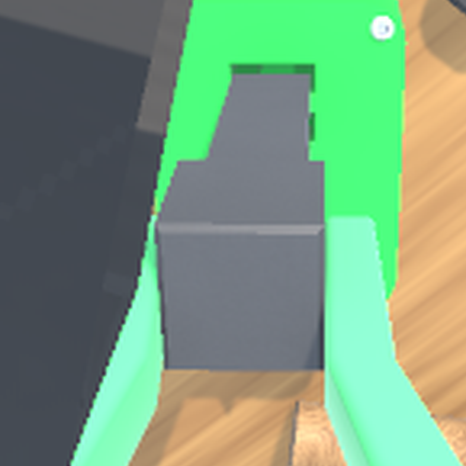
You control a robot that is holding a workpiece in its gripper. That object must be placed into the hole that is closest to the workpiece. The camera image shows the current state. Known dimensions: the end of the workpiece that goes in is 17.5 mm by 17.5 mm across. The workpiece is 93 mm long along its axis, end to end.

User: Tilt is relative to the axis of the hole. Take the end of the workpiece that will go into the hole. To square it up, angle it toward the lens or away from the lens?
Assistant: Toward the lens
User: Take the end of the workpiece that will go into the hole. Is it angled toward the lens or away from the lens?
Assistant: Away from the lens
